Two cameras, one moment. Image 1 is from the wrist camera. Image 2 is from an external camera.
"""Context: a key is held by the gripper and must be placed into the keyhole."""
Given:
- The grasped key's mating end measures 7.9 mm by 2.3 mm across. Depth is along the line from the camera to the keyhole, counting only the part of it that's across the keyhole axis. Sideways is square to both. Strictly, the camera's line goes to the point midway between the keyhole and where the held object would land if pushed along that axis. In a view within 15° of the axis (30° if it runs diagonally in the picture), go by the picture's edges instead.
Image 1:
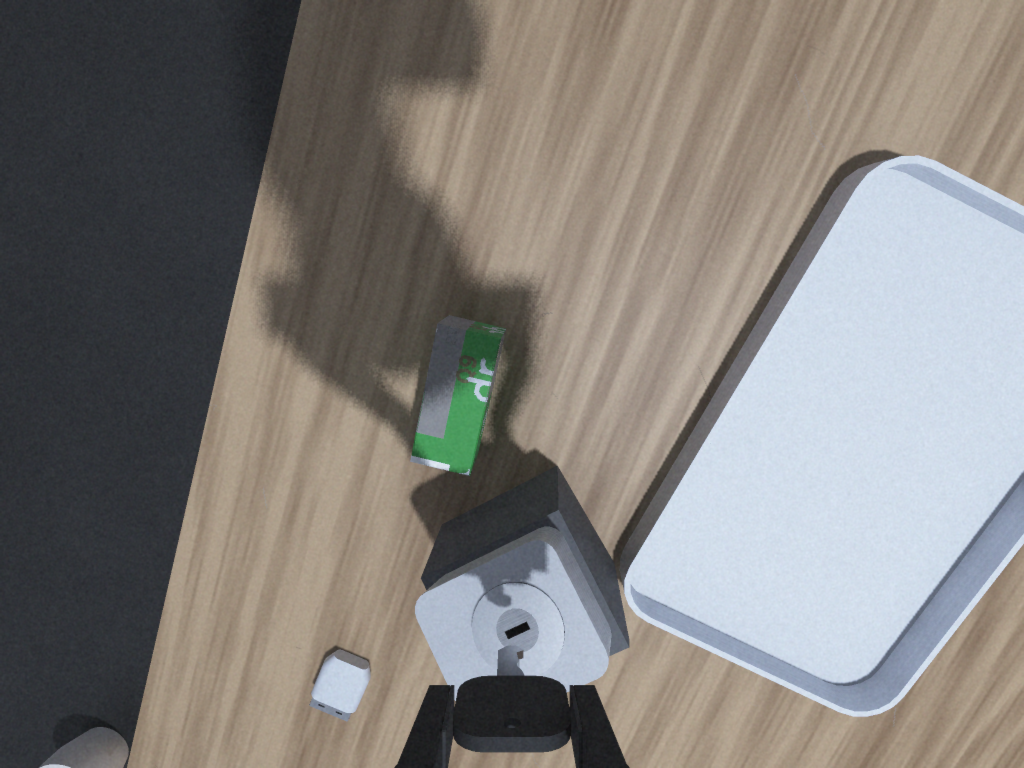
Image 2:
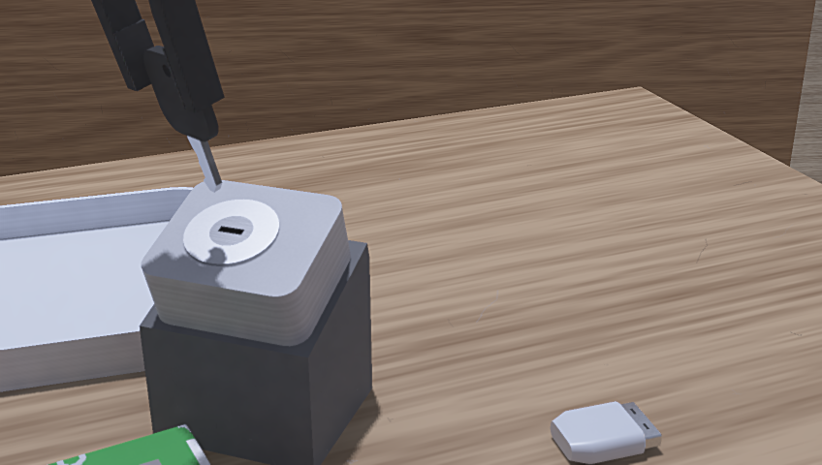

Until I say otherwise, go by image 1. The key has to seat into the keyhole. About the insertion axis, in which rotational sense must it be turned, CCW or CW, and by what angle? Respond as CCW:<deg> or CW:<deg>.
CCW:27.9
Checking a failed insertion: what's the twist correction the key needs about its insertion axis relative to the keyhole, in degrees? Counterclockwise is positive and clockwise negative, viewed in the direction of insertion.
27.9°
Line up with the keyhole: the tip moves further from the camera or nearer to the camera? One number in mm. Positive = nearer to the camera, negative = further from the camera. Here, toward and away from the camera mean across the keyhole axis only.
-1.3
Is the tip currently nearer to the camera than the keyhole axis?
yes
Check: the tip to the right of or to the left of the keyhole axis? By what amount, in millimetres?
1.2 mm right
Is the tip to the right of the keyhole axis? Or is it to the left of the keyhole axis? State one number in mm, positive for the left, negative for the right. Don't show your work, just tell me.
-1.2
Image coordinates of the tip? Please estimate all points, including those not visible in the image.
(511, 649)
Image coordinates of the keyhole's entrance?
(517, 630)
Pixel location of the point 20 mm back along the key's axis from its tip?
(511, 683)
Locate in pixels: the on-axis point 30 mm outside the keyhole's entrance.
(495, 672)
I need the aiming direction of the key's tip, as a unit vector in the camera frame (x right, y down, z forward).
[0.00, 0.00, 1.00]
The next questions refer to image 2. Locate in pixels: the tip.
(215, 189)
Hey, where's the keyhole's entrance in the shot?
(231, 230)
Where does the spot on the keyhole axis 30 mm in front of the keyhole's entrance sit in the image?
(210, 154)
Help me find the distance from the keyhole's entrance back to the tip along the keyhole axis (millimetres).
16.2
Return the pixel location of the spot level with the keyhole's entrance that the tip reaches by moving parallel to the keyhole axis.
(226, 229)
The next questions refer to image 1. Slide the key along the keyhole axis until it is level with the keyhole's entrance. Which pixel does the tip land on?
(522, 628)
